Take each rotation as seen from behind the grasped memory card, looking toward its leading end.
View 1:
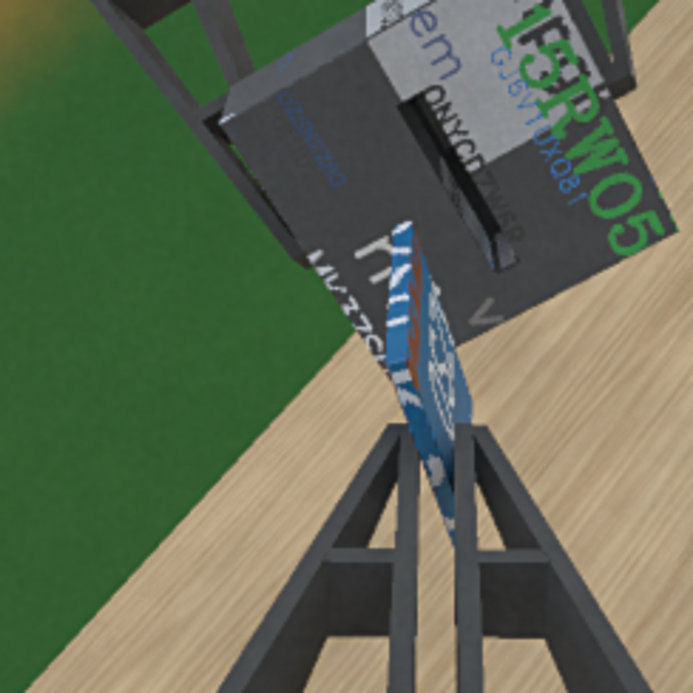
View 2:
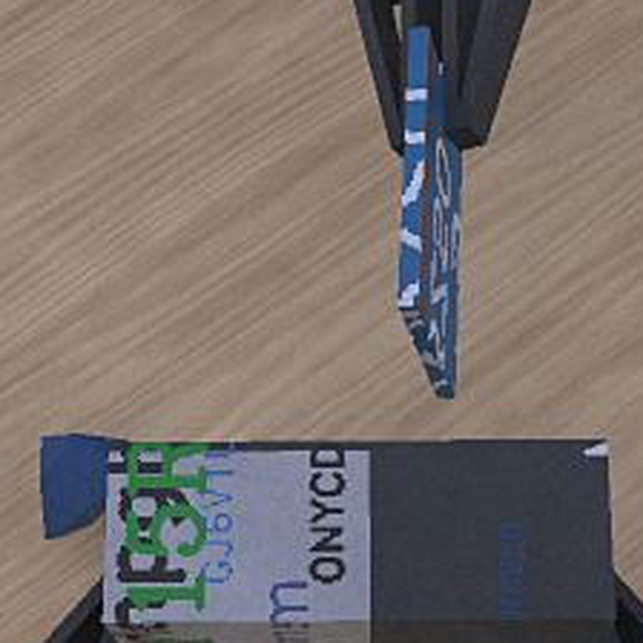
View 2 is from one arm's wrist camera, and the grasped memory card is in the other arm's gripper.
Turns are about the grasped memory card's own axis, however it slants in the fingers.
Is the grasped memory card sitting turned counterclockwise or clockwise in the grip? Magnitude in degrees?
17° counterclockwise
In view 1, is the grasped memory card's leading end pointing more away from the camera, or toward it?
Away
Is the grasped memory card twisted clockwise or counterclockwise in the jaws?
Counterclockwise
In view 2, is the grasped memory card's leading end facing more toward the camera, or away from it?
Toward
